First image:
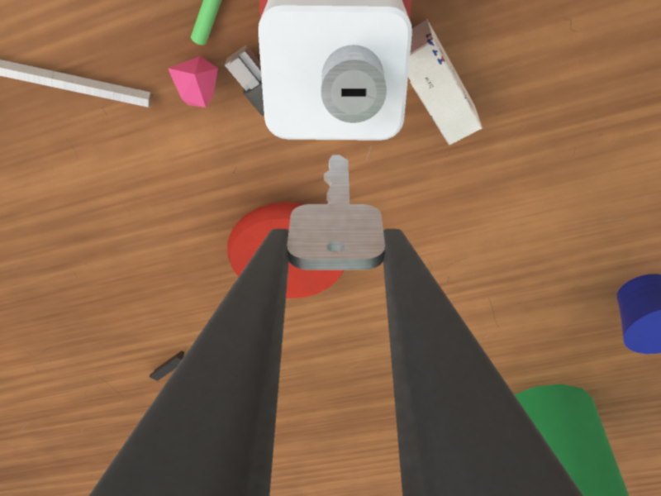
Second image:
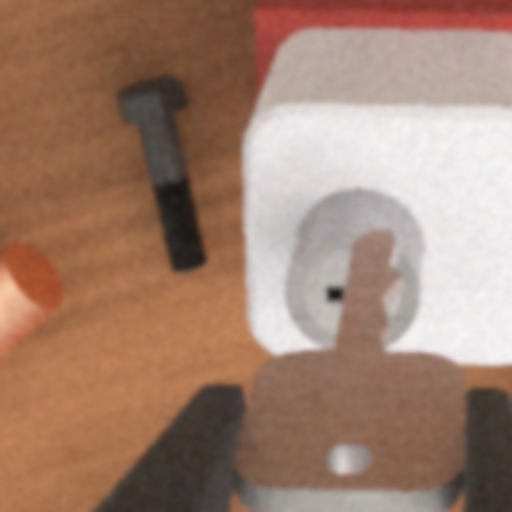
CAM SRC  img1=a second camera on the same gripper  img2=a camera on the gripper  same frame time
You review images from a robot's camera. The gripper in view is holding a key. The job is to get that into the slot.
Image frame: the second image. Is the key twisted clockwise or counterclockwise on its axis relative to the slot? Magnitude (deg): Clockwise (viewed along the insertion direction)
1° counterclockwise
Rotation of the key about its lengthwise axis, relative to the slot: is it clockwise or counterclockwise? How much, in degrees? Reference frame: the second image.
1° counterclockwise
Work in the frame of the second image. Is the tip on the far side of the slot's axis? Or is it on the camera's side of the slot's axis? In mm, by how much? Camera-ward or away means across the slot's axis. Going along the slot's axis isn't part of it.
14.9 mm to the camera's side
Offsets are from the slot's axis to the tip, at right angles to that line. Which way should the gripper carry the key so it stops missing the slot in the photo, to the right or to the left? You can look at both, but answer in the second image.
It should carry it to the left.
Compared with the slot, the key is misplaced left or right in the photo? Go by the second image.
Right
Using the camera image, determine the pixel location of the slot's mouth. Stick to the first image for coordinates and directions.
(353, 92)
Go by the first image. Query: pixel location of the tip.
(336, 158)
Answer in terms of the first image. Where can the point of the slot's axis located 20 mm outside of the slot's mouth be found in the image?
(355, 124)
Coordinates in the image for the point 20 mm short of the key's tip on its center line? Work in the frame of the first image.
(336, 197)
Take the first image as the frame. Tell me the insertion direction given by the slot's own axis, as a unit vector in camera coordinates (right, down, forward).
[0.00, -0.61, 0.80]
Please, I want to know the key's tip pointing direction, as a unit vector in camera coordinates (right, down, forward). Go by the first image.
[0.00, -0.61, 0.80]
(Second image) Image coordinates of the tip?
(382, 236)
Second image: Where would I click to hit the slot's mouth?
(352, 295)
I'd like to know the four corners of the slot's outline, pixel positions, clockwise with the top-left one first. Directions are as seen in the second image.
(326, 286), (378, 287), (378, 303), (326, 302)
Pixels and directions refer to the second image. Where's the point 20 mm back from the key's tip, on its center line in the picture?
(368, 333)
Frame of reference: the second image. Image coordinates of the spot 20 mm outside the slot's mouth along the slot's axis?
(336, 390)
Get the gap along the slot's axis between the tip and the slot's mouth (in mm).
10.4
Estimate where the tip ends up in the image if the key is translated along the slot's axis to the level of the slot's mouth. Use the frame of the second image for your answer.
(388, 194)
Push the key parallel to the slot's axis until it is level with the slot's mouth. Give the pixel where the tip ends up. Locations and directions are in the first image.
(336, 140)
